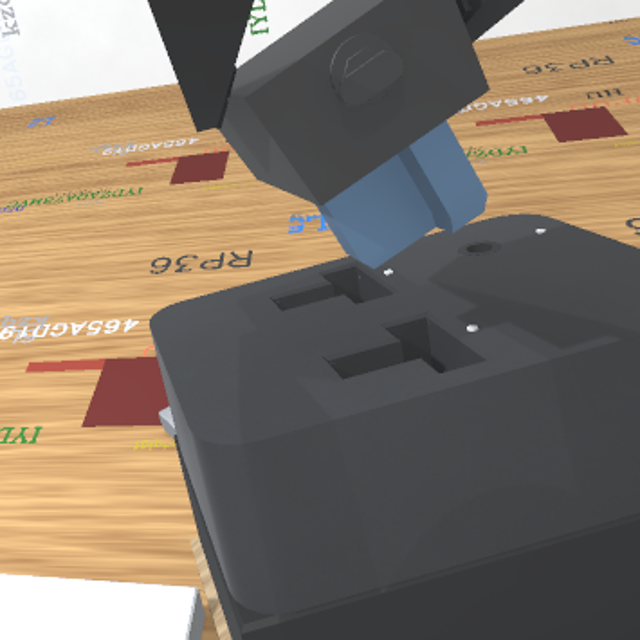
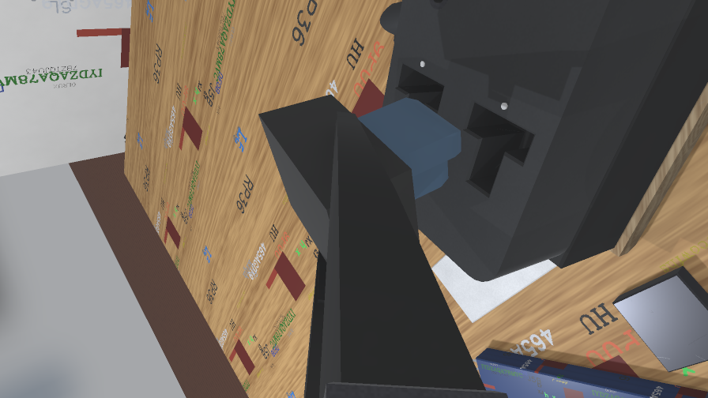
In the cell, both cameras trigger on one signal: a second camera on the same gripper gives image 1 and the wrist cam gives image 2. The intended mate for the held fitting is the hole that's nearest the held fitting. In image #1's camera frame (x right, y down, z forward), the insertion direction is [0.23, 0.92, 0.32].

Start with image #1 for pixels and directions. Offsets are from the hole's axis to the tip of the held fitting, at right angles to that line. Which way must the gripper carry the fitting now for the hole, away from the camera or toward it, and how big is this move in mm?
Toward the camera, 1.9 mm.
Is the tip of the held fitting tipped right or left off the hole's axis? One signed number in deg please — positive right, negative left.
21
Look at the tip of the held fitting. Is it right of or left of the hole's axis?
right
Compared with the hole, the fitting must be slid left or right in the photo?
Left
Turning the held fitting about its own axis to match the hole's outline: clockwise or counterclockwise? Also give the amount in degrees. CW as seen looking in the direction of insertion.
0°
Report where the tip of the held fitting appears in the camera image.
[411, 235]
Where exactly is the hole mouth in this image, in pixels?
[395, 350]
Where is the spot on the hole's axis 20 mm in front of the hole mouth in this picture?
[381, 252]
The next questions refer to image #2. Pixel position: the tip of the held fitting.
[439, 144]
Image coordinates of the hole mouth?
[488, 154]
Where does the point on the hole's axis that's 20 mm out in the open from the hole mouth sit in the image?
[439, 162]
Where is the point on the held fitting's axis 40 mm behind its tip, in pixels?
[307, 205]
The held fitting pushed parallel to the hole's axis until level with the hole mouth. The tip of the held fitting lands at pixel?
[495, 136]
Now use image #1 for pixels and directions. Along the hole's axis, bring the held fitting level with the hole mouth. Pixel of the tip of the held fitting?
[425, 342]
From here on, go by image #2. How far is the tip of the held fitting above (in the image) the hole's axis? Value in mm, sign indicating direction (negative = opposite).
4.8
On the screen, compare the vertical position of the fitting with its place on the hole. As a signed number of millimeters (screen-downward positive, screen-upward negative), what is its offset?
-4.8 mm
